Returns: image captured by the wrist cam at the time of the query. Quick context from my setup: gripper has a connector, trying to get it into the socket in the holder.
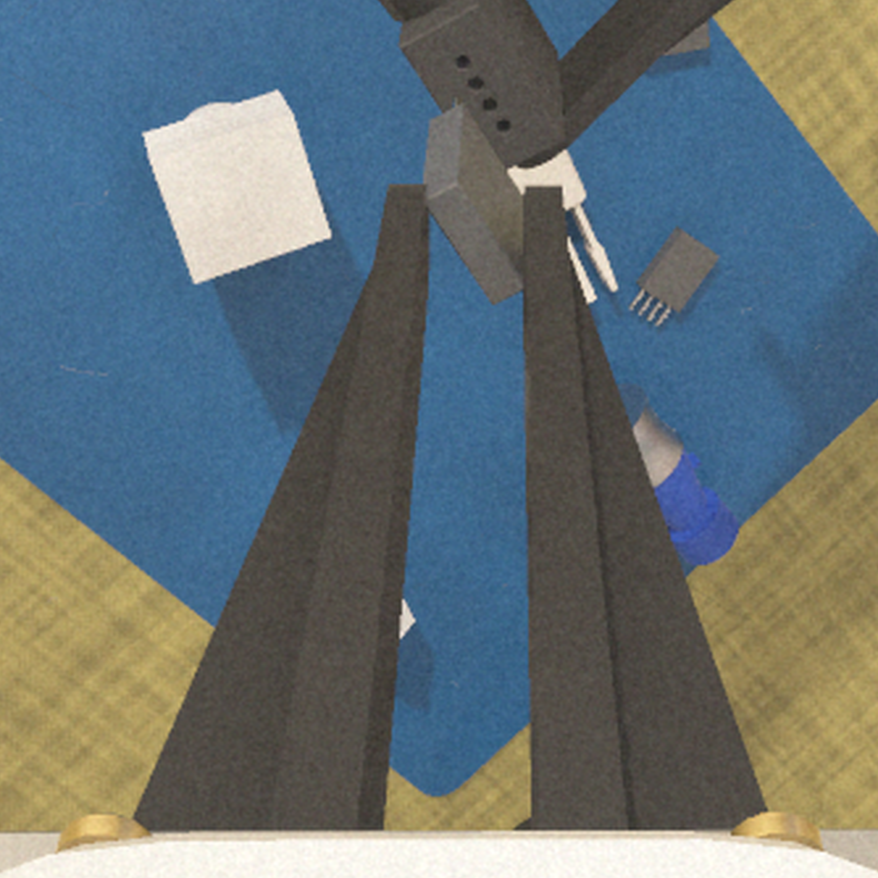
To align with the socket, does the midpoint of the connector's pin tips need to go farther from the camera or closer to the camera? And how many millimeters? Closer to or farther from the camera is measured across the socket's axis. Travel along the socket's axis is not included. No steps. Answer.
Farther, 0.1 mm

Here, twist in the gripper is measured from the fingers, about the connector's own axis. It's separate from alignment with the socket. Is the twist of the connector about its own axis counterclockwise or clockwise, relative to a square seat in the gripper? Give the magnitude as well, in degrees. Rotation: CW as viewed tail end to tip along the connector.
Counterclockwise, 30 degrees

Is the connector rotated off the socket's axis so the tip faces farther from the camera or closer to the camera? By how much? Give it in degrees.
0 degrees

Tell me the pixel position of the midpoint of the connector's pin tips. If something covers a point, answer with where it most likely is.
(480, 135)

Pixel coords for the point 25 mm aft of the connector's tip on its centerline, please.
(475, 236)

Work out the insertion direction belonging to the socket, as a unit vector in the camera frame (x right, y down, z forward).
[-0.02, -0.48, 0.88]

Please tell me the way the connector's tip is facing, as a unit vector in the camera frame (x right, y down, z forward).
[-0.01, -0.47, 0.88]

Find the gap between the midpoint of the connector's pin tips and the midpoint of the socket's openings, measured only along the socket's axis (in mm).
12.2 mm

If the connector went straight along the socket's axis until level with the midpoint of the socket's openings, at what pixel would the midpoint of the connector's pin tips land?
(481, 94)

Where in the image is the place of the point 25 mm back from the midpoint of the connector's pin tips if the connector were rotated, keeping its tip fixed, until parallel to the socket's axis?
(476, 237)
